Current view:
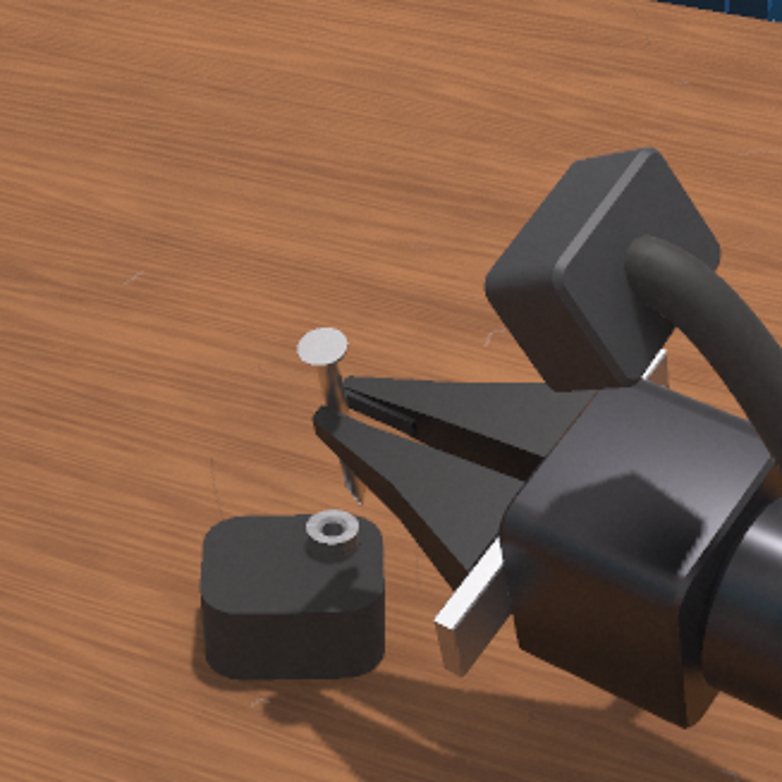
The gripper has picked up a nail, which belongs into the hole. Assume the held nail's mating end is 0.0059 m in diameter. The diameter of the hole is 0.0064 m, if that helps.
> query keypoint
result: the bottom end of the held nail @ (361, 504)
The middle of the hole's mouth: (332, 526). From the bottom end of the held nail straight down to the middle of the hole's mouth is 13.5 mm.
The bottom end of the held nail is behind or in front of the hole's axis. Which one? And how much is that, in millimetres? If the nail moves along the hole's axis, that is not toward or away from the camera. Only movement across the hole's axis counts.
6.9 mm in front

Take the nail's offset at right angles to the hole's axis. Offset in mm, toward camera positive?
6.9 mm

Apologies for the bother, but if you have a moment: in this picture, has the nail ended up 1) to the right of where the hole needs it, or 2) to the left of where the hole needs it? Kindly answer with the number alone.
1

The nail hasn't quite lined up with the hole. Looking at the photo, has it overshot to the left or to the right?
It has overshot to the right.

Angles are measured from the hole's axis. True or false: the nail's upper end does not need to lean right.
false

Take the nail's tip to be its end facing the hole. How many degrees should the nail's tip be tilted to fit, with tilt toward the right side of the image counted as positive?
-8°

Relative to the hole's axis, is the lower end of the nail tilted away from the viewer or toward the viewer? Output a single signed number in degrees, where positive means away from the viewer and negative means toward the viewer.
12

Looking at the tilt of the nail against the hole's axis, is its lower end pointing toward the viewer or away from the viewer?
away

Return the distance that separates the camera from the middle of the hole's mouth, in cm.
62.3 cm

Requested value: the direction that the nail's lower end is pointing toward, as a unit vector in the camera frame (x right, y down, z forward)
[0.17, 0.70, 0.70]

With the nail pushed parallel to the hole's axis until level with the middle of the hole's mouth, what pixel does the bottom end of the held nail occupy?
(362, 541)
